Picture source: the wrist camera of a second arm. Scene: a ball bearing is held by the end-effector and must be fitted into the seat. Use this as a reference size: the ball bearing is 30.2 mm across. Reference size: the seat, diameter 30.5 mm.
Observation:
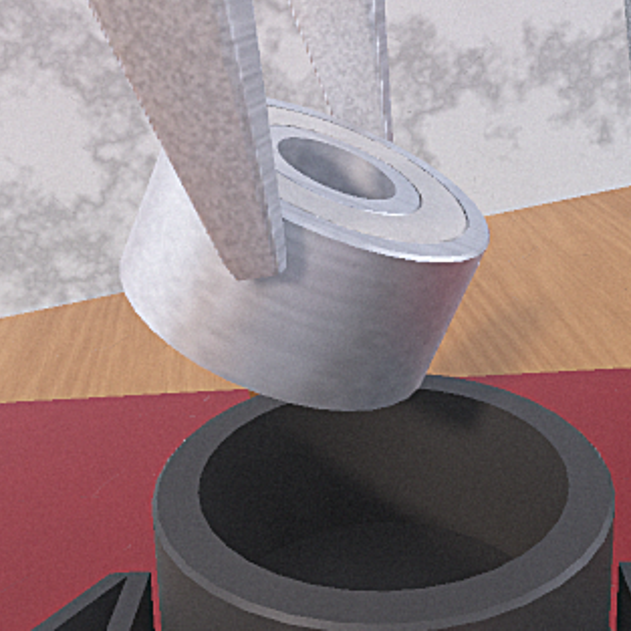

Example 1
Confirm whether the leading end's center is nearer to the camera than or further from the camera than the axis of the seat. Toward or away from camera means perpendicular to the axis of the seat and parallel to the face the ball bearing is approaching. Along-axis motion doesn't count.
Further

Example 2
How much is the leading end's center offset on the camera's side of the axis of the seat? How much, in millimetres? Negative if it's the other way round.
-13.7

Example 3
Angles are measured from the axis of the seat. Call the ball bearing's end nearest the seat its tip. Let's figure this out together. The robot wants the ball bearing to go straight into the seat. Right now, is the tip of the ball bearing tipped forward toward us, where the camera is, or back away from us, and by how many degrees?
Back away from us, 6 degrees.

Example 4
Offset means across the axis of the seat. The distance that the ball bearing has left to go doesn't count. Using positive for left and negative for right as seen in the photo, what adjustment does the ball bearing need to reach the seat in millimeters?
-8.8 mm

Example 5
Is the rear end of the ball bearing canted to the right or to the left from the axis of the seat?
Right

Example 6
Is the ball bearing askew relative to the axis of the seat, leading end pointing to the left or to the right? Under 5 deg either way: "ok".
Left

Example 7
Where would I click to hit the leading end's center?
[278, 306]

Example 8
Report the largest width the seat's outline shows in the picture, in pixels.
370

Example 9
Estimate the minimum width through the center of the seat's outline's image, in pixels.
202

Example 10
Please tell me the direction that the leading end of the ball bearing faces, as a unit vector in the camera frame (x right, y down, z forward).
[-0.39, 0.88, 0.28]

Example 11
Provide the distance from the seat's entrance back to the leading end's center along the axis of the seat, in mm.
9.4

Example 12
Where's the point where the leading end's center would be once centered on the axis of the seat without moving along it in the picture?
[382, 366]

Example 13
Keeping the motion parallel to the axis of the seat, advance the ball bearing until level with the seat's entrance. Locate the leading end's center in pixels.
[282, 398]
